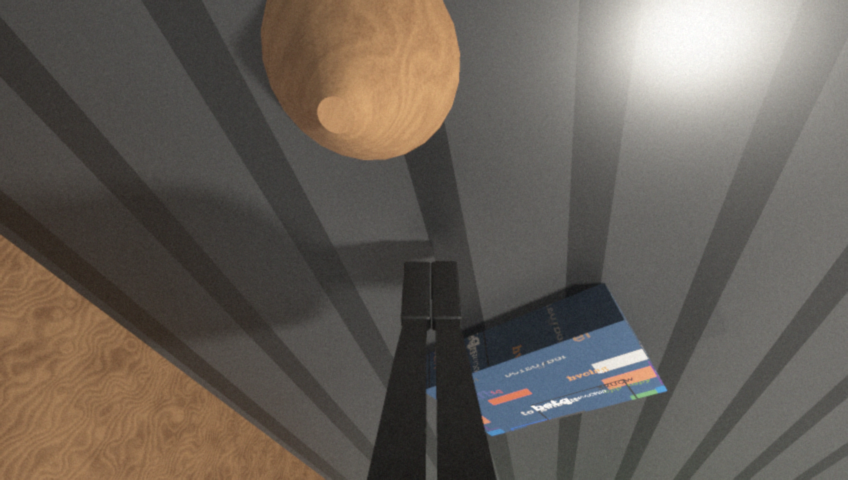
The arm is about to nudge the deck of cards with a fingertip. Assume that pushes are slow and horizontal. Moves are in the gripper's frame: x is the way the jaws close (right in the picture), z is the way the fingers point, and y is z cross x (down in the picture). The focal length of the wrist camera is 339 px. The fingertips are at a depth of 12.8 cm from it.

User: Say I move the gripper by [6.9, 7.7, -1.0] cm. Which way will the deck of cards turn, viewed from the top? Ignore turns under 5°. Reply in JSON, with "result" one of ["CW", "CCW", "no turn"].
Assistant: {"result": "CW"}

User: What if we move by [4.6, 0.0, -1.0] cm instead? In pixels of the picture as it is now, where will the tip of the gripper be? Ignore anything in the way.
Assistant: [562, 290]

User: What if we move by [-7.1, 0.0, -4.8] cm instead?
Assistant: [181, 402]

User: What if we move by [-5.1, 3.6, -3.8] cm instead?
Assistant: [298, 405]
